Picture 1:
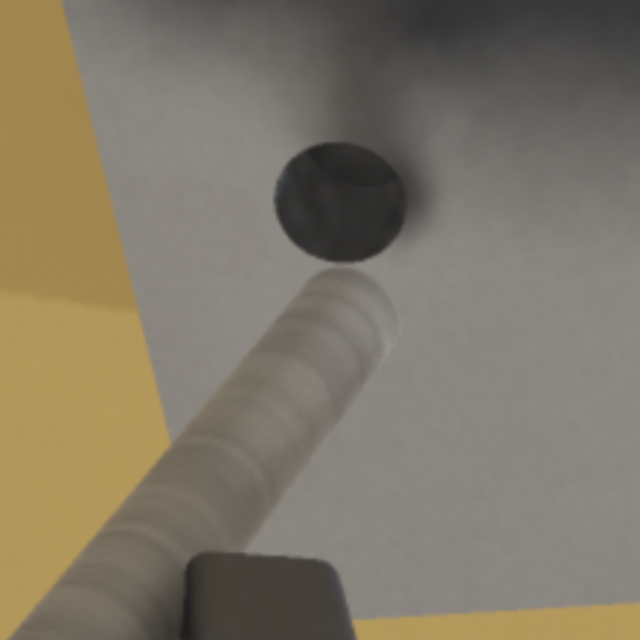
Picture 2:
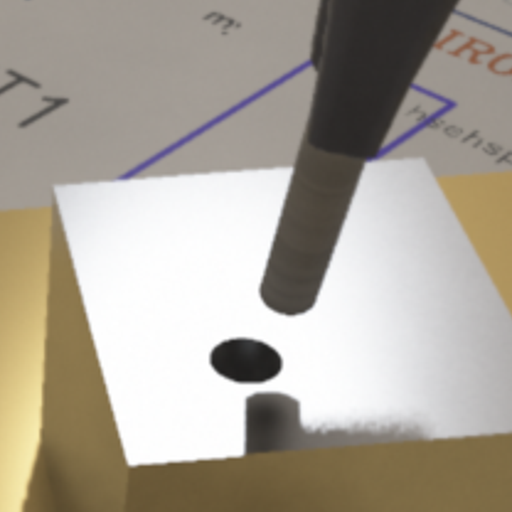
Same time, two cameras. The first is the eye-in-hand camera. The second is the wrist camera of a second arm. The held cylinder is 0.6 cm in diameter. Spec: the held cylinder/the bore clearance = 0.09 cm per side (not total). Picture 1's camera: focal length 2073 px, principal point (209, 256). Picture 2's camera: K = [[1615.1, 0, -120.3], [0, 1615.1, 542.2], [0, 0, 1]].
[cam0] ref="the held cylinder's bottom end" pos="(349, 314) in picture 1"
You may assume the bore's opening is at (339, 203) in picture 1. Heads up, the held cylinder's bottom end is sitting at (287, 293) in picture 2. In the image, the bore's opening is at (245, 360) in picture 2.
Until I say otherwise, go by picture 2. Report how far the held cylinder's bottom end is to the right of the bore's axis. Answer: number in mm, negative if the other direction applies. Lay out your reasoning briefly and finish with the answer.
Tip at (287, 293), bore at (245, 360)
Gap along the axis ≈ 7.6 mm
Pushed straight in, it lands at (276, 351)
Its miss has a component of 28.6 px to the right
Scale that way ≈ 9.98 px/mm
Offset = 28.6 / 9.98 = 2.9 mm
=> +2.9
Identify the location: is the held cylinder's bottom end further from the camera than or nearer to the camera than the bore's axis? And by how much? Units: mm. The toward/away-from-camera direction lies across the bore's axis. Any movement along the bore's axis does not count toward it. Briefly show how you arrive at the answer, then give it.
Picture 2: tip at (287, 293), bore at (245, 360)
Picture 1: tip at (349, 314), bore at (339, 203)
Let g be the gap along the axis, d the offset away from picture 2's camera, and s the offset to the right in picture 2
s ≈ 2.9 mm
In picture 2 it looks 7.1 mm out along the axis: 0.77 g + 0.64 d - 0.01 s = 7.1
In picture 1 it looks 2.4 mm across the axis (right is positive): 1.0 d + 0.1 s = 2.4
Solving: g = 7.5 mm, d = 2.1 mm
=> 2.1 mm further
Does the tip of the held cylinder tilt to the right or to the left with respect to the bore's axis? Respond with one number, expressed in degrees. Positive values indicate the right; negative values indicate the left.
-4
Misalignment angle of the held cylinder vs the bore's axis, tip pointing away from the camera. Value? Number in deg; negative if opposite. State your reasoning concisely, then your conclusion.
Tip at (287, 293)
10 mm back along its center line: (309, 227)
If it were straight, that would be at (303, 209)
The difference has a component of 14.3 px nearer to the camera
At about 6.23 px/mm, that's 14.3 / 6.23 = 2.3 mm
Its back end leans asin(2.3 / 10) = 13° that way, so its tip points further from the camera
=> +13
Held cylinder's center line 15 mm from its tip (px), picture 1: (239, 455)
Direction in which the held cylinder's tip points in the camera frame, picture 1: [0.42, -0.44, 0.80]
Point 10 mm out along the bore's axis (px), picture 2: (259, 282)
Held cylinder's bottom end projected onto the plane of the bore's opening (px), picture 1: (366, 254)
